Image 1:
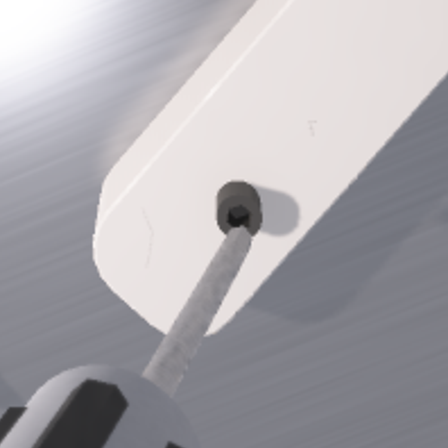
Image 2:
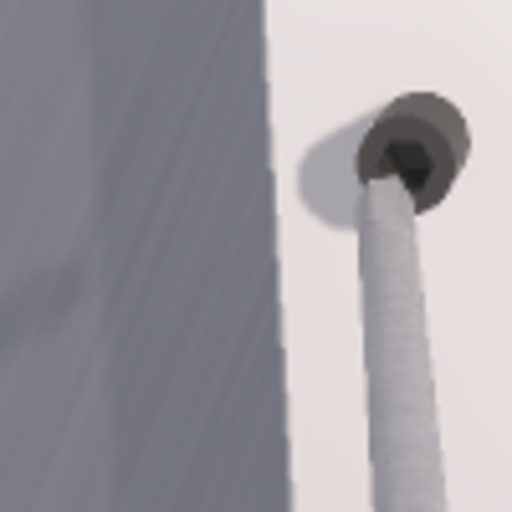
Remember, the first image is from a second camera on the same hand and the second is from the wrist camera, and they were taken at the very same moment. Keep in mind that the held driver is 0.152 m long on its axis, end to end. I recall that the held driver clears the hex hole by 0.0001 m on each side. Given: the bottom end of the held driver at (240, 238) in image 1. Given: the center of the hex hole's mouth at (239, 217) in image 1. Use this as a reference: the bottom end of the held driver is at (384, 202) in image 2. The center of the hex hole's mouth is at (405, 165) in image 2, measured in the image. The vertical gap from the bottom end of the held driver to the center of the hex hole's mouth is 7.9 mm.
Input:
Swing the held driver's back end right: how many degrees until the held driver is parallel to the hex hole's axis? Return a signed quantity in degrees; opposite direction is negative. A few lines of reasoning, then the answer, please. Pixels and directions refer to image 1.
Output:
Leading end at (240, 238)
50 mm back along its center line: (178, 348)
If it were straight, that would be at (253, 418)
The difference has a component of 70.2 px left
At about 8.15 px/mm, that's 70.2 / 8.15 = 8.6 mm
Its back end leans asin(8.6 / 50) = 10° that way, so its leading end points right
Final answer: 10
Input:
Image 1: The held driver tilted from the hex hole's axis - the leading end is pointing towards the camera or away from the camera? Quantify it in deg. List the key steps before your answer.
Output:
Leading end at (240, 238)
50 mm back along its center line: (178, 348)
If it were straight, that would be at (253, 418)
The difference has a component of 65.0 px towards the camera
At about 8.14 px/mm, that's 65.0 / 8.14 = 8.0 mm
Its back end leans asin(8.0 / 50) = 9° that way, so its leading end points away from the camera
Final answer: away, 9°
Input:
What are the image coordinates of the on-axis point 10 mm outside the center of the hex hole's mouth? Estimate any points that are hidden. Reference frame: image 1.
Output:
(241, 245)
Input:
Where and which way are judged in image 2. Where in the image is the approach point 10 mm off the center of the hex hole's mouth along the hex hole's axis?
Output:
(376, 211)
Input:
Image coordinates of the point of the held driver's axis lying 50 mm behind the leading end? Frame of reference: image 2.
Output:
(408, 482)
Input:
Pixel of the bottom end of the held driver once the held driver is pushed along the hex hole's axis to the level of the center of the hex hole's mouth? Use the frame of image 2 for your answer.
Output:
(407, 166)
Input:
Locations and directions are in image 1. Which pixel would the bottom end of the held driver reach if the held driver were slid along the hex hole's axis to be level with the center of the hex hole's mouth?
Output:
(238, 217)
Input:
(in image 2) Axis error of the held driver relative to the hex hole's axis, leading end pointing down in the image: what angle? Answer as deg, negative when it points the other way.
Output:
1
